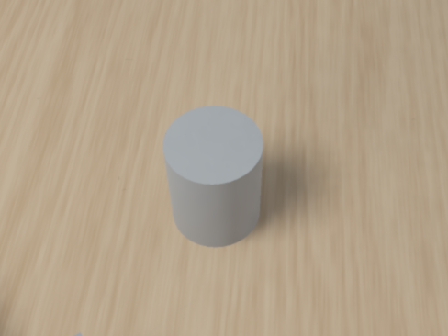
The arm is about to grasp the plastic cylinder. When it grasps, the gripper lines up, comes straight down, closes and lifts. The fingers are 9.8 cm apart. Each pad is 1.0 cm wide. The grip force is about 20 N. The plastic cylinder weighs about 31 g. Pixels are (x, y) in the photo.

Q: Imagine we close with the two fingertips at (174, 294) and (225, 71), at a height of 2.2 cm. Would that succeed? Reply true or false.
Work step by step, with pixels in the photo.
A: Way in: clear.
The fingers overlap it by 1.8 cm from their tips.
Width at the pads: 3.2 cm
Once gripped, the pads press on it head-on.
Weight: about 31 g
Center of mass: (214, 178), 0.4 cm horizontally from the middle of where it's gripped
The pads can hold that.
Answer: true
